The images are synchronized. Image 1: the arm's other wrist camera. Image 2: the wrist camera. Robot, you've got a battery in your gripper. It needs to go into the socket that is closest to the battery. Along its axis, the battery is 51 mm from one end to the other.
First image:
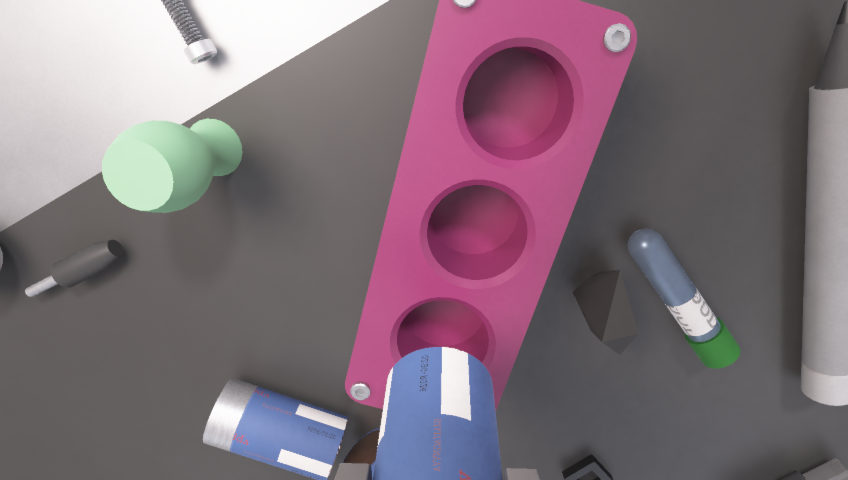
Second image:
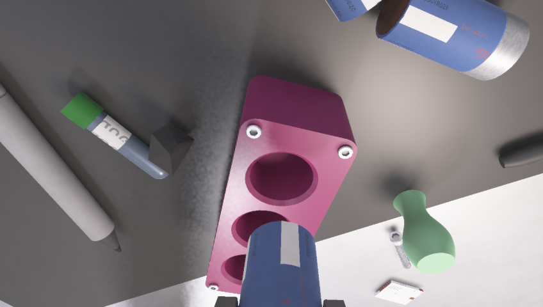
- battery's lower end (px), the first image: [439, 386]
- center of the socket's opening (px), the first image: [442, 345]
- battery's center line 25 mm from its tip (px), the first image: [437, 476]
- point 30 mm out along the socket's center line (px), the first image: [440, 407]
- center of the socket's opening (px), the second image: [281, 180]
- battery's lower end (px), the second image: [281, 246]
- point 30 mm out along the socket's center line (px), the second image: [281, 234]
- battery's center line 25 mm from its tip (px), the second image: [280, 303]
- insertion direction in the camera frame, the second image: [0.02, -0.62, 0.78]
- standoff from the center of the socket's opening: 30.4 mm
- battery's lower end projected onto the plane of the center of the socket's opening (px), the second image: [281, 191]
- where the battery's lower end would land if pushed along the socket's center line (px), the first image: [442, 326]
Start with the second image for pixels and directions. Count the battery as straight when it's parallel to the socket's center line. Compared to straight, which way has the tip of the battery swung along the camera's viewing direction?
Away from the camera
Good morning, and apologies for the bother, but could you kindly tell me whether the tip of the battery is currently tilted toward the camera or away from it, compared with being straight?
Away
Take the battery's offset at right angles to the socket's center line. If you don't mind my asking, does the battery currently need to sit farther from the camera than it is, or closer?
closer
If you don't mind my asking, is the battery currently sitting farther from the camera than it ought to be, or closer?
farther
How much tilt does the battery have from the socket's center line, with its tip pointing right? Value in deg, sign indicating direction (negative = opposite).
1
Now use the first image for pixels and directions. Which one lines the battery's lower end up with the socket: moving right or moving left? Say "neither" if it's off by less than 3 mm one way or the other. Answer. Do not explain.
neither
